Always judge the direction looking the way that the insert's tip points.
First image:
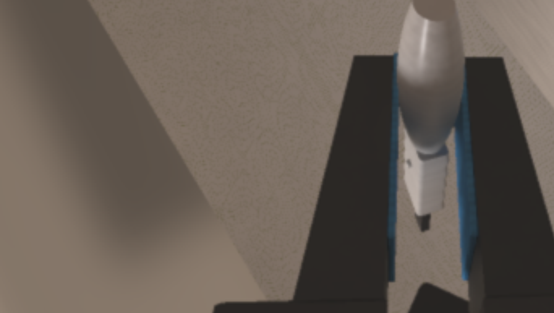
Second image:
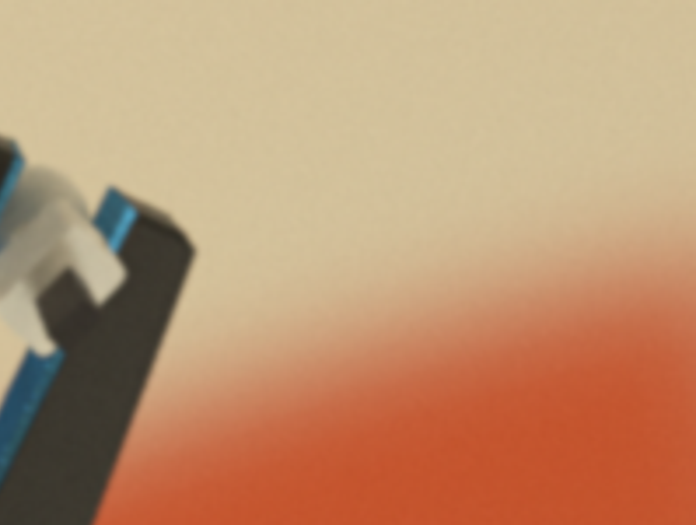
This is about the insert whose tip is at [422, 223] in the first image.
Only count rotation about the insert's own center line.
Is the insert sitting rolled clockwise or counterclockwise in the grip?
Counterclockwise
